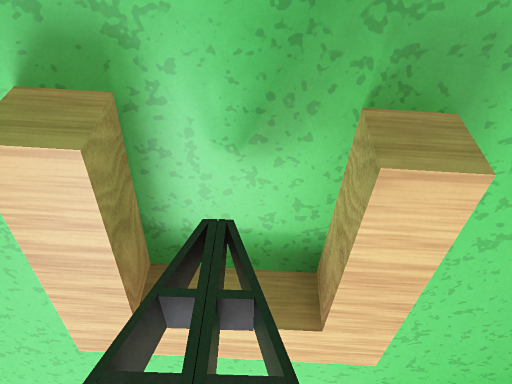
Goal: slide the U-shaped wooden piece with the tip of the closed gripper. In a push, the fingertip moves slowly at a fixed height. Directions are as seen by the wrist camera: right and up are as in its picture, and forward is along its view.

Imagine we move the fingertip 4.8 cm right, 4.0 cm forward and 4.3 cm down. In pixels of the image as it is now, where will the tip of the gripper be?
[367, 343]

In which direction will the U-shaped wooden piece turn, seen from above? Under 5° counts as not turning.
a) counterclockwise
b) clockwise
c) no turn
b

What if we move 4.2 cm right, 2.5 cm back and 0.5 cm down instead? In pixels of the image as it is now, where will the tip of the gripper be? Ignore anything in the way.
[430, 267]

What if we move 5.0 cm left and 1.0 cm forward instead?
[40, 226]
